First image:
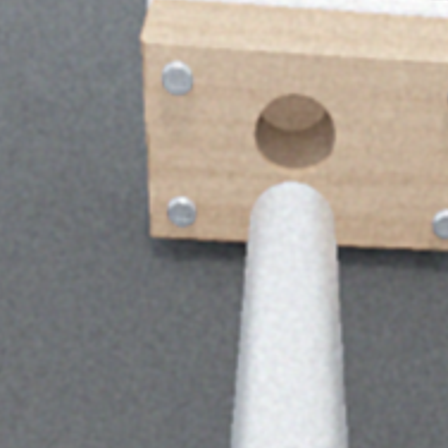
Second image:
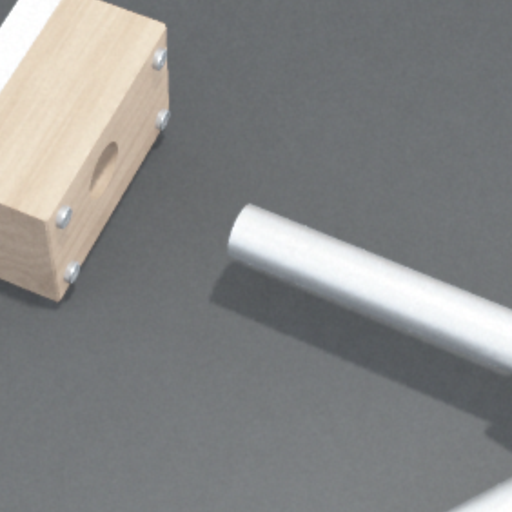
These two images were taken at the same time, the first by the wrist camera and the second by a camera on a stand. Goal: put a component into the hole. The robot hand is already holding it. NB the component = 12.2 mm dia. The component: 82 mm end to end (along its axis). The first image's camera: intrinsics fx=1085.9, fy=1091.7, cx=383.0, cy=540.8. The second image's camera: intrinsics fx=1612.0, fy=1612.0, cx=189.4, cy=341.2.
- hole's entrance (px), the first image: (295, 135)
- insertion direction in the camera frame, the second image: [-0.90, -0.37, 0.22]
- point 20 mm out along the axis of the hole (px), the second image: (185, 202)
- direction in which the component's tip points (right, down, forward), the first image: [-0.06, -0.64, 0.77]
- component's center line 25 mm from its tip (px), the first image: (291, 306)
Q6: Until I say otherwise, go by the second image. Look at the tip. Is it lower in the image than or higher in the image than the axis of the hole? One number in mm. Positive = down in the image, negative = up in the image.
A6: 1
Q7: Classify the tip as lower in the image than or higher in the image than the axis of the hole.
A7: lower
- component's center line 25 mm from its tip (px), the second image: (345, 273)
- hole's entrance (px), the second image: (103, 170)
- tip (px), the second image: (239, 229)
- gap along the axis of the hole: 34 mm
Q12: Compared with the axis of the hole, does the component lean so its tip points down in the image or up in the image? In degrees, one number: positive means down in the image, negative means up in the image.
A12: -1
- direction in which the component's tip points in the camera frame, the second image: [-0.89, -0.38, 0.24]
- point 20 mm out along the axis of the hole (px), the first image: (298, 183)
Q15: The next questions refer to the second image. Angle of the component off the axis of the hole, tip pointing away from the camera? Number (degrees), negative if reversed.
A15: 1
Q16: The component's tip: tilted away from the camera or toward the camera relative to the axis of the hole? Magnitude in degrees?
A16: away, 1 deg
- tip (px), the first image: (292, 224)
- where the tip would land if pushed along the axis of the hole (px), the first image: (287, 138)
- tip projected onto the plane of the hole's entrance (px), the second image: (101, 176)
